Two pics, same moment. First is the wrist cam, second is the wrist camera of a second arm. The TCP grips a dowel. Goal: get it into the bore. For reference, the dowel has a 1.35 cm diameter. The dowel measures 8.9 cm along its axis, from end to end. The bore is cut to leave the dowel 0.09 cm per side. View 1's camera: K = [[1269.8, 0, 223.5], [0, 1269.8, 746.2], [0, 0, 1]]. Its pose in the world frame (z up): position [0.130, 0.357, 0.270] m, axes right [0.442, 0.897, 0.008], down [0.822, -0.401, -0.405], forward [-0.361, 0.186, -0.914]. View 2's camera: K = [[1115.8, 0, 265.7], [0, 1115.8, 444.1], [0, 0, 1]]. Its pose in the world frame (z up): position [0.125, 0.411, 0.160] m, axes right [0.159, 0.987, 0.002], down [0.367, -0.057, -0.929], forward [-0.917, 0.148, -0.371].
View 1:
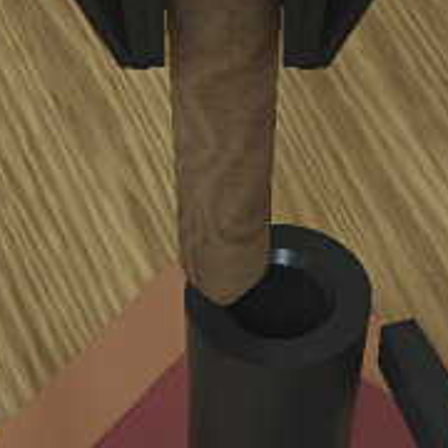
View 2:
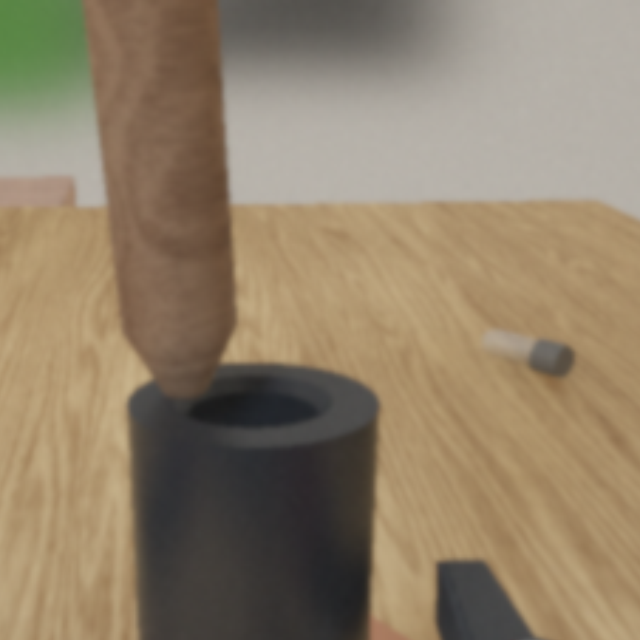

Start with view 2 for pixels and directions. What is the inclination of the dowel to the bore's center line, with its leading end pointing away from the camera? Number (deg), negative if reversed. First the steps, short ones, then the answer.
If it were straight, the dowel would be seen about 71° from end-on
It's seen about 64° from end-on
Its upper end leans 71 - 64 = 7° toward the camera, so its leading end points away from the camera
=> +7
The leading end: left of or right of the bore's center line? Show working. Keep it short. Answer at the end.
Leading end at (185, 388), bore at (253, 400)
Gap along the axis ≈ 0.5 mm
Pushed straight in, it lands at (185, 392)
Its miss has a component of 67.6 px left
Scale that way ≈ 8.5 px/mm
Offset = 67.6 / 8.5 = 8.0 mm
=> Left
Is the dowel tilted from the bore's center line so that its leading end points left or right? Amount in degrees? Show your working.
Leading end at (185, 388)
30 mm back along its center line: (162, 133)
If it were straight, that would be at (178, 126)
The difference has a component of 14.8 px left
At about 9.35 px/mm, that's 14.8 / 9.35 = 1.6 mm
Its upper end leans asin(1.6 / 30) = 3° that way, so its leading end points right
=> Right, 3°
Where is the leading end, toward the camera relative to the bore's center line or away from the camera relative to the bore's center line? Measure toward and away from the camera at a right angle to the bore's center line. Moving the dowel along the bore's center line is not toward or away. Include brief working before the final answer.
View 2: leading end at (185, 388), bore at (253, 400)
View 1: leading end at (224, 289), bore at (278, 293)
Let g be the gap along the axis, d the offset away from view 2's camera, and s the offset to the right in view 2
s ≈ -8.0 mm
In view 2 it looks 1.4 mm out along the axis: 0.94 g + 0.33 d + 0.01 s = 1.4
In view 1 it looks 0.1 mm out along the axis: 0.69 g + 0.66 d + 0.29 s = 0.1
Solving: g = 0.5 mm, d = 3.2 mm
=> Away
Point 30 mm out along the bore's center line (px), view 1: (288, 131)
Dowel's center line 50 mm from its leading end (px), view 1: (224, 26)
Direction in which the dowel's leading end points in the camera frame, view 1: [0.00, 0.28, 0.96]
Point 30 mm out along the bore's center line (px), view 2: (252, 134)
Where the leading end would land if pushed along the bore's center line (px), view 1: (223, 292)
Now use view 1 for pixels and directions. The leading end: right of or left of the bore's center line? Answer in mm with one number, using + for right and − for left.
-8.5
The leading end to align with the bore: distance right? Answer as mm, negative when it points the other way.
+8.5
